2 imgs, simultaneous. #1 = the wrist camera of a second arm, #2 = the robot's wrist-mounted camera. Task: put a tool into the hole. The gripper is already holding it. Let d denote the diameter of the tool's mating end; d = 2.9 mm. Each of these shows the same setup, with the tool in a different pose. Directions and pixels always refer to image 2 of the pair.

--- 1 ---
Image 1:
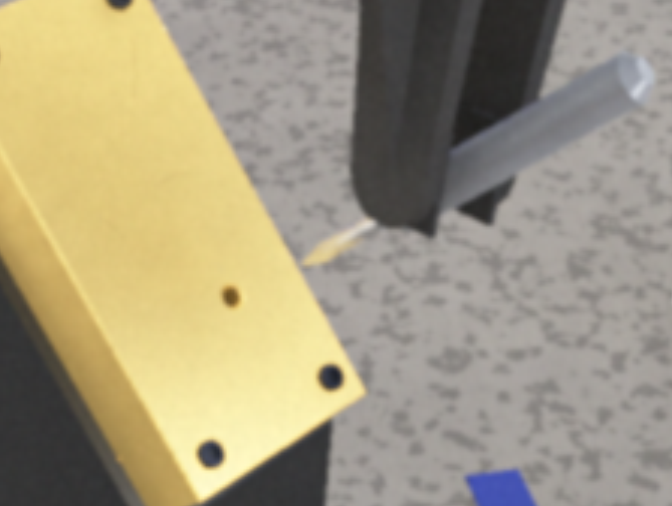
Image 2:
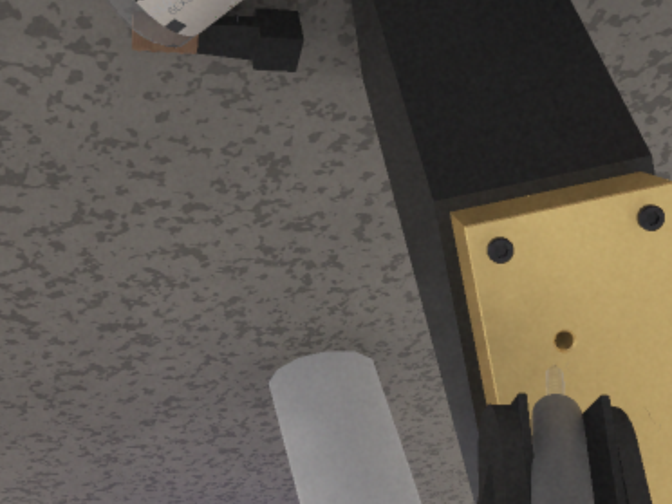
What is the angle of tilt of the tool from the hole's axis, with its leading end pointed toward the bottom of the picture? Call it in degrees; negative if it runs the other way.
-3

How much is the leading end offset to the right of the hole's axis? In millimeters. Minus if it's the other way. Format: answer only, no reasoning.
-6
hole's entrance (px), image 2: (565, 341)

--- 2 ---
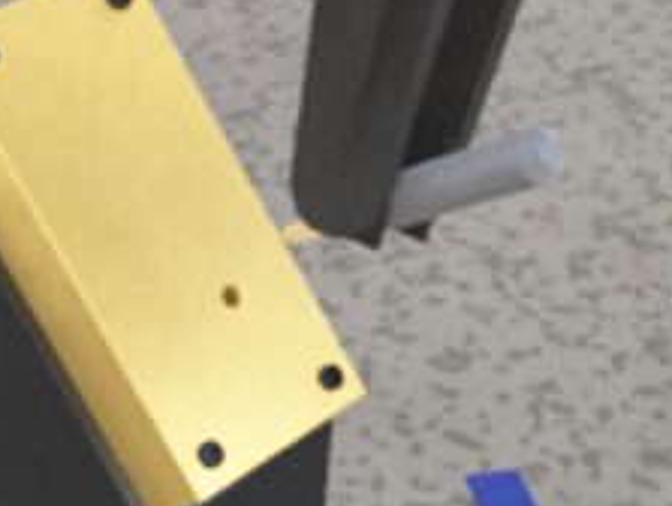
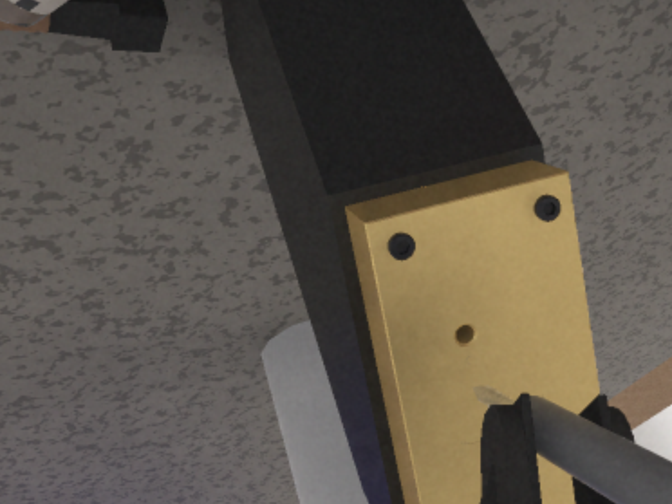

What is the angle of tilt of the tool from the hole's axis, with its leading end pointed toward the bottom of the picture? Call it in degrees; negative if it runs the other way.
9

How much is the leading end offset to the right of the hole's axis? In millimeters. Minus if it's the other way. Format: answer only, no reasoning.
-3
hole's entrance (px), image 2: (465, 335)

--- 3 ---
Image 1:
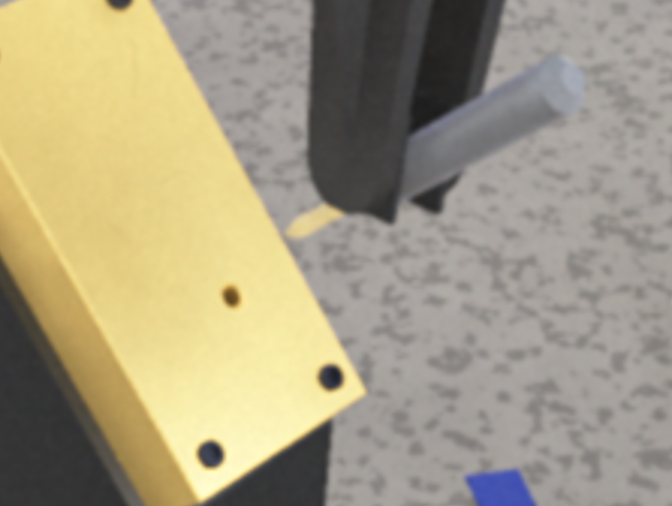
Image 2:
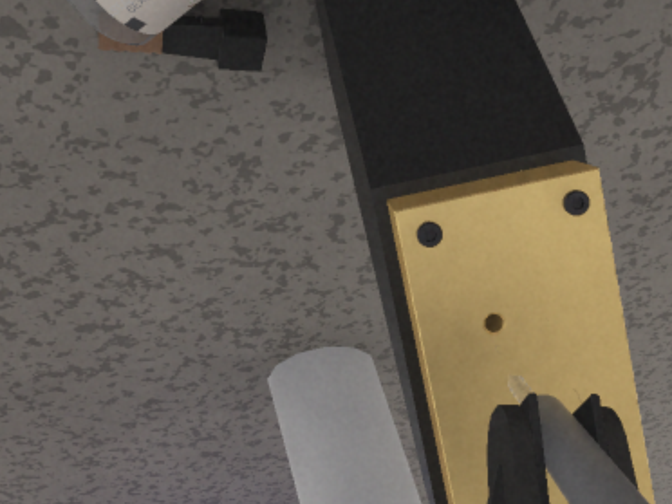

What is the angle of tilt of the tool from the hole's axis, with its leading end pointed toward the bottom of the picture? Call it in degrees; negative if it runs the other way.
2

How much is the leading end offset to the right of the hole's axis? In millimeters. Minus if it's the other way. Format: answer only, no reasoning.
-1
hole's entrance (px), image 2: (494, 323)
